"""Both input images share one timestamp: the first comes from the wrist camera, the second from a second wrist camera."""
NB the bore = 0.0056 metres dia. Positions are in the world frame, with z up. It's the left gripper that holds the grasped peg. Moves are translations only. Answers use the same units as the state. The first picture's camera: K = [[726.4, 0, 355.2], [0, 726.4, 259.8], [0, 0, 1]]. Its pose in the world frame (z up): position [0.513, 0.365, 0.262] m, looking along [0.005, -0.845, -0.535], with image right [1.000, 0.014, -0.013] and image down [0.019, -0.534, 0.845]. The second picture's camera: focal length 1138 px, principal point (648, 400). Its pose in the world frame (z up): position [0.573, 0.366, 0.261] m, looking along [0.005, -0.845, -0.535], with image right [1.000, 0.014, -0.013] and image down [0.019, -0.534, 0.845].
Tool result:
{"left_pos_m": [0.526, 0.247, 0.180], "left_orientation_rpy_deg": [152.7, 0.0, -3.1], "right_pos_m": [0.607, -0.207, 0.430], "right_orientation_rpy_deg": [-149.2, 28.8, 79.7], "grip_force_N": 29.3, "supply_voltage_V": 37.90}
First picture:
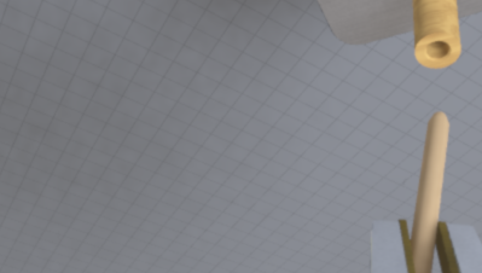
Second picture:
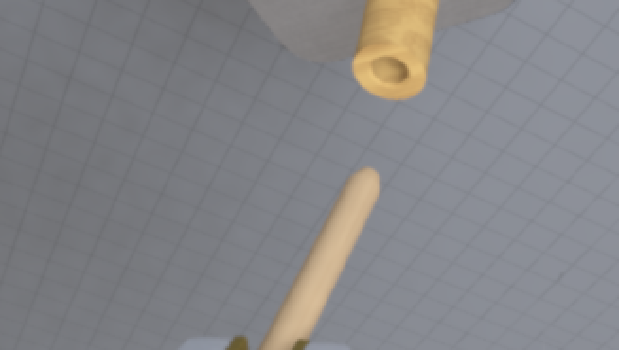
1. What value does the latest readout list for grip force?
29.3 N
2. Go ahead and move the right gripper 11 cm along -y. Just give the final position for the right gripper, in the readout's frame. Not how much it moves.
[0.607, -0.317, 0.430]
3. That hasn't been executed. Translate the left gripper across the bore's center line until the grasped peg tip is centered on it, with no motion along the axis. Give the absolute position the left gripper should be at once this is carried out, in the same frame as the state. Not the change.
[0.526, 0.248, 0.180]
